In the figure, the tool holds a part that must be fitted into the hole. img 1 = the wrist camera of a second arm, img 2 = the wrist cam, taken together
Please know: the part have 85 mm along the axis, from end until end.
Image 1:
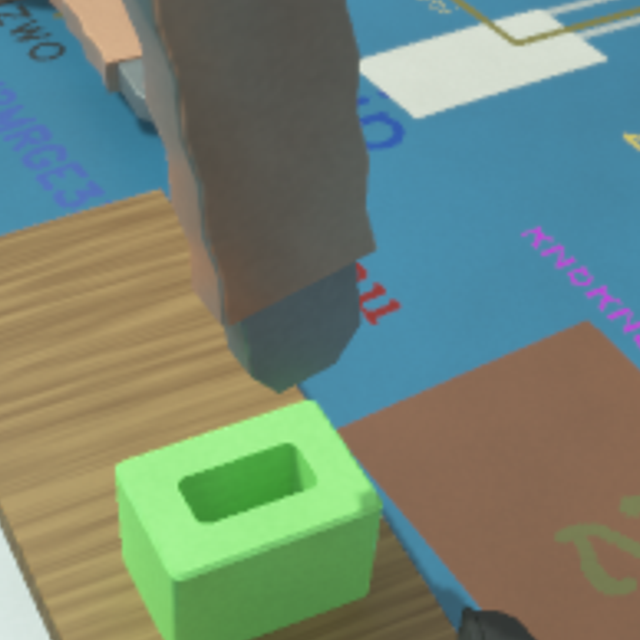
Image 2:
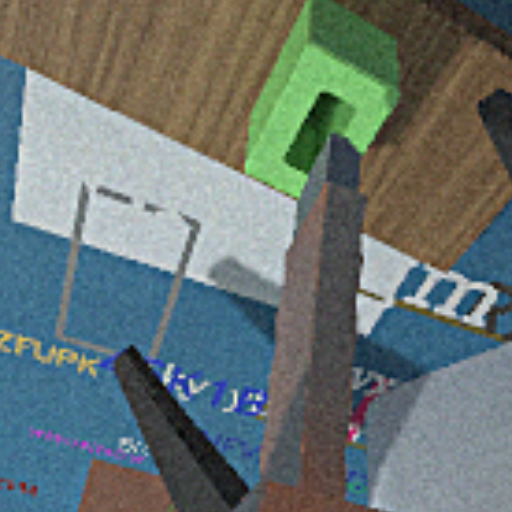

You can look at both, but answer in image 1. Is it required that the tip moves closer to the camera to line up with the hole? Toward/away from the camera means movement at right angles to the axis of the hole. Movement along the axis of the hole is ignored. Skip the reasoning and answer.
yes
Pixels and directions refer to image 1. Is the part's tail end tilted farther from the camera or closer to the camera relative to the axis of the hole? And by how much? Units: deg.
6° closer
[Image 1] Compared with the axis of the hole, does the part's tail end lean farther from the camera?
no
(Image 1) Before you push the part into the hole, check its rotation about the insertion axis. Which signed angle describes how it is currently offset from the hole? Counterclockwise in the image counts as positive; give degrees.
+5°
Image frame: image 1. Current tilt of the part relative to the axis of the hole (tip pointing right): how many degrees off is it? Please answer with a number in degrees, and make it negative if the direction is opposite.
8
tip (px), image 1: (300, 369)
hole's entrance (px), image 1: (247, 482)
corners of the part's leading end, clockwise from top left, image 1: (263, 375), (321, 345), (337, 363), (278, 394)
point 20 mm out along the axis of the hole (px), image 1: (252, 309)
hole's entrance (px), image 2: (318, 136)
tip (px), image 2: (330, 152)
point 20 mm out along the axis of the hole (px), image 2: (315, 232)
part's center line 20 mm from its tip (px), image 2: (317, 284)
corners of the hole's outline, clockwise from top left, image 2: (321, 87), (358, 108), (315, 179), (281, 162)
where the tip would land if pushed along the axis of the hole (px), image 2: (331, 101)
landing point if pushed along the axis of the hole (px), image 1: (294, 459)
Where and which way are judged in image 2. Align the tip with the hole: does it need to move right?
no
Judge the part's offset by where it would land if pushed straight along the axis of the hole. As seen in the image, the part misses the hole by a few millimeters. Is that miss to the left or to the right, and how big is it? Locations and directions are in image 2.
To the right, 1.6 mm
